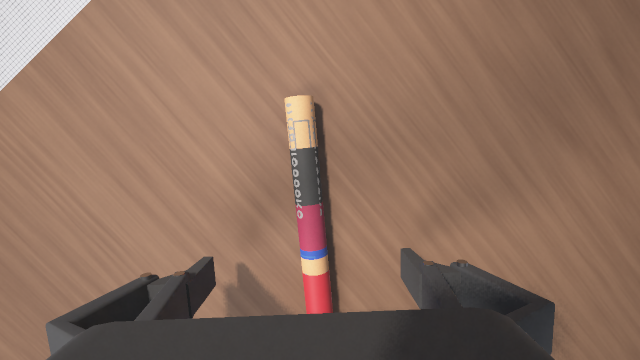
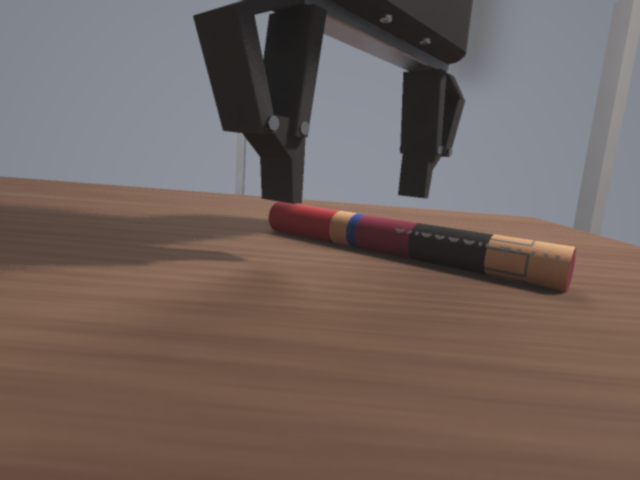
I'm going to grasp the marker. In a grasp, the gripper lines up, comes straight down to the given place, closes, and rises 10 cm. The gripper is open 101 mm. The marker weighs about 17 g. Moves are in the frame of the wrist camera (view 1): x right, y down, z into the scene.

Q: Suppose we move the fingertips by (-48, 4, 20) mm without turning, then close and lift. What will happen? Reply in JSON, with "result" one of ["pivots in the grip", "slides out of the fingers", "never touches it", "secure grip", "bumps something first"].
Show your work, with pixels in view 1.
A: Open fingertips: (147, 267) and (312, 260)
Their height above the table: 4 mm
Way in: a finger hits the marker at (315, 275).
Answer: {"result": "bumps something first"}
